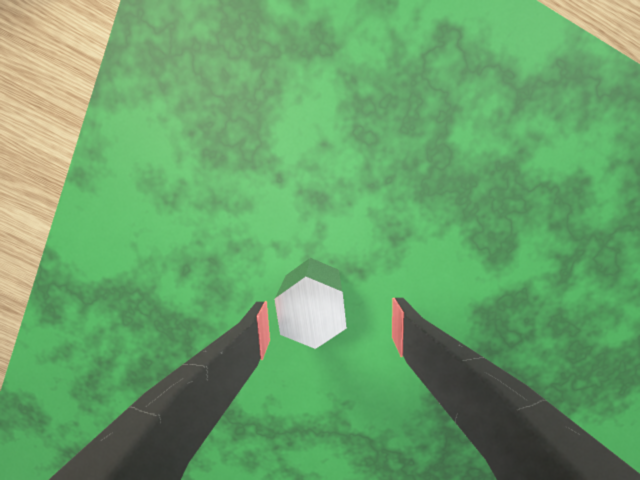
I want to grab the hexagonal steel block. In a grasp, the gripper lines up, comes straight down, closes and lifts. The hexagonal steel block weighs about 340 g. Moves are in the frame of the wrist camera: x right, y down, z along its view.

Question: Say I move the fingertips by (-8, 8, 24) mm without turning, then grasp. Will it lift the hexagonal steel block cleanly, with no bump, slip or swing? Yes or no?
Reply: Yes

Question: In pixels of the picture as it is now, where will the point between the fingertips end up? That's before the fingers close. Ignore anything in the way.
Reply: (315, 319)
